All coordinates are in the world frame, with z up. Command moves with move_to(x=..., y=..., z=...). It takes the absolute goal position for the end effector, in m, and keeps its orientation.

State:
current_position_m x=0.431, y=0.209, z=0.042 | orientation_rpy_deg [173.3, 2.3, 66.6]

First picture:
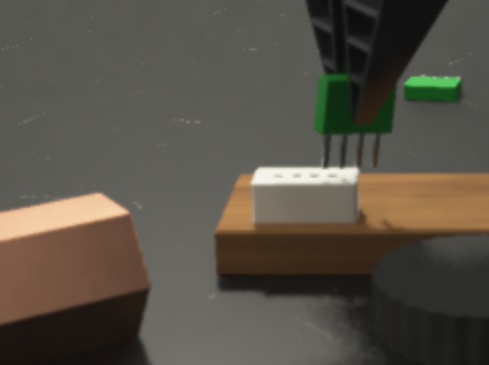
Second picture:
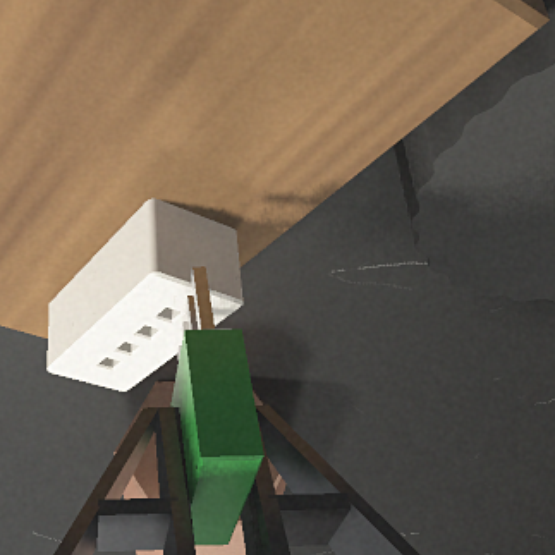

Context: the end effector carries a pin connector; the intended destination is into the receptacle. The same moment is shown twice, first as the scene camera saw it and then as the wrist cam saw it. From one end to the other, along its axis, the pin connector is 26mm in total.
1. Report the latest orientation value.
[173.3, 2.3, 66.6]
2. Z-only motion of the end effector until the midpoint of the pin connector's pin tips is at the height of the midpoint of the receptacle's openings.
move_to(x=0.431, y=0.209, z=0.040)
